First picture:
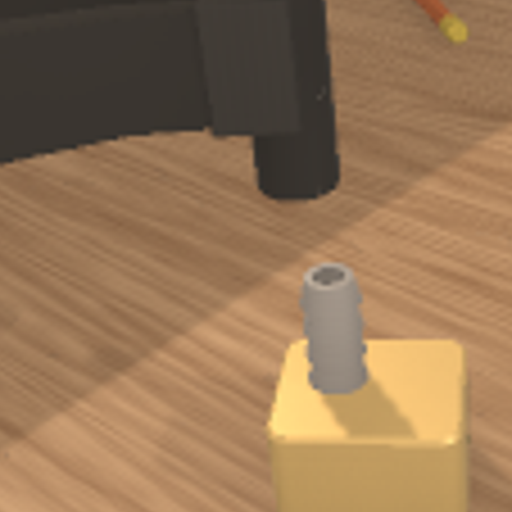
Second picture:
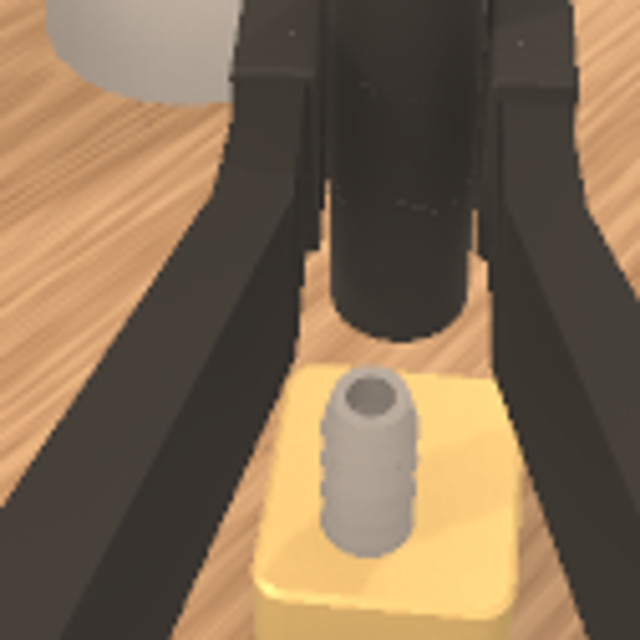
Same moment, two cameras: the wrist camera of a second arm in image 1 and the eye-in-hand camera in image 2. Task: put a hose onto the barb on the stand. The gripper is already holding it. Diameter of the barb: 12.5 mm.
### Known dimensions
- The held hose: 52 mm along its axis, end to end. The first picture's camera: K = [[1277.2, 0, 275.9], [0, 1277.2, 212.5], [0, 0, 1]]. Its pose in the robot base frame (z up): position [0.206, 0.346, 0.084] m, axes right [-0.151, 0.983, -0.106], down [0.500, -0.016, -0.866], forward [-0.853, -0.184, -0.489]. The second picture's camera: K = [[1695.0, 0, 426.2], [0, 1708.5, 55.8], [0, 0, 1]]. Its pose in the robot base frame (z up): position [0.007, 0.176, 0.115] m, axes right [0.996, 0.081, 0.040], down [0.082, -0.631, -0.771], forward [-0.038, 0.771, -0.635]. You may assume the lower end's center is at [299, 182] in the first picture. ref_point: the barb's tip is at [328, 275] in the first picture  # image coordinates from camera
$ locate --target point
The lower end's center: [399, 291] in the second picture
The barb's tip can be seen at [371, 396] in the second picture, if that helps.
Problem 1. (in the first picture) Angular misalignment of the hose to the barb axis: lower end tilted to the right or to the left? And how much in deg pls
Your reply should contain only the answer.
0°

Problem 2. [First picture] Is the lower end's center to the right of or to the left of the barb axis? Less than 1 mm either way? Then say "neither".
Left

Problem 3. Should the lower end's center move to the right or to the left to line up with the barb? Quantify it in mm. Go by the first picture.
Right, 3.7 mm

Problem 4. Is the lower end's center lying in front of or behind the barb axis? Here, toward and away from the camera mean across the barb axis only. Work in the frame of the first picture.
In front

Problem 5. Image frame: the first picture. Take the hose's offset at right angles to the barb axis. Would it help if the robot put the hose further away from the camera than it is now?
Yes
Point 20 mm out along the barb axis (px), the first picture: [319, 186]
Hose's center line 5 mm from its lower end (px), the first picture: [296, 158]
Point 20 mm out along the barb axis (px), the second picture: [374, 284]
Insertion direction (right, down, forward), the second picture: [-0.04, 0.77, 0.64]
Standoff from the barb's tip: 22.7 mm
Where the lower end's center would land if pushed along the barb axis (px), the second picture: [393, 419]
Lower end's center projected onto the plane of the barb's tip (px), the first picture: [310, 284]
